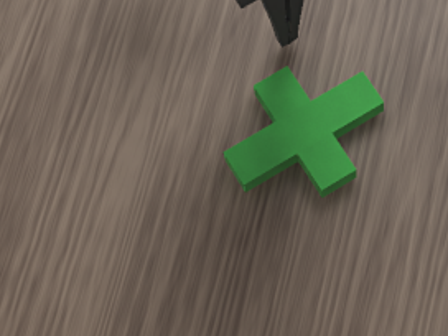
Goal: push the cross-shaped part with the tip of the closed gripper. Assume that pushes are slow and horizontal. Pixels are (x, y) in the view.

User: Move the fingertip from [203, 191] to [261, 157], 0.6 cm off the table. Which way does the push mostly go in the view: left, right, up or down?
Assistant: right

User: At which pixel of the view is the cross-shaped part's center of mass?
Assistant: [304, 131]

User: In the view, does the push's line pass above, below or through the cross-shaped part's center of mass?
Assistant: Through it

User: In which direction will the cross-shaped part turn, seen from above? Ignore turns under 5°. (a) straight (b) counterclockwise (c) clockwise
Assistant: a
